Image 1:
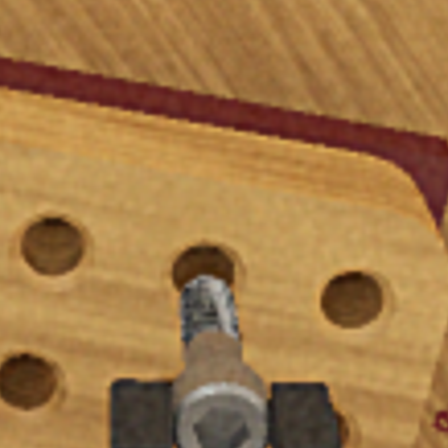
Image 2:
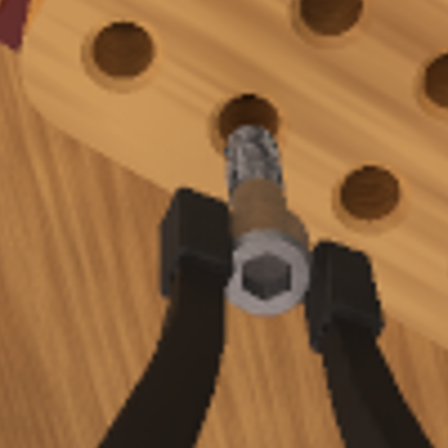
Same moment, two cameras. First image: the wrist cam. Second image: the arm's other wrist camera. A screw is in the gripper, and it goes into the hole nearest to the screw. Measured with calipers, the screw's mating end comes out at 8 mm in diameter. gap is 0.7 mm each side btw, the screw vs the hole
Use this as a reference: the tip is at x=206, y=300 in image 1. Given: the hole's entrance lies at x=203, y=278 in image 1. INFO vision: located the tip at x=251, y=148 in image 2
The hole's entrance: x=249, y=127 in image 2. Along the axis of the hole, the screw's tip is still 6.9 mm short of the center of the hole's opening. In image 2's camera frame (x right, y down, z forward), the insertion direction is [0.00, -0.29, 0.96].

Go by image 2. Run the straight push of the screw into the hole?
Yes. It's lined up and straight, so guide it straight in.
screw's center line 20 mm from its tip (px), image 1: x=214, y=371
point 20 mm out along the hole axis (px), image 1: x=211, y=345
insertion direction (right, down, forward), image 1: [0.00, -0.29, 0.96]
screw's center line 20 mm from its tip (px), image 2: x=259, y=217
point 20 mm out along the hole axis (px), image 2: x=256, y=192
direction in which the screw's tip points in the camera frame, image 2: [0.00, -0.29, 0.96]
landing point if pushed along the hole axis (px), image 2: x=249, y=127
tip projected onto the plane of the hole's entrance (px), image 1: x=203, y=278
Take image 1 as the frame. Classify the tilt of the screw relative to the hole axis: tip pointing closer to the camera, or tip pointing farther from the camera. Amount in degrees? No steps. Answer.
0.0 deg
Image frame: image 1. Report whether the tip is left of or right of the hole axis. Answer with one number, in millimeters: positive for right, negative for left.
0.0
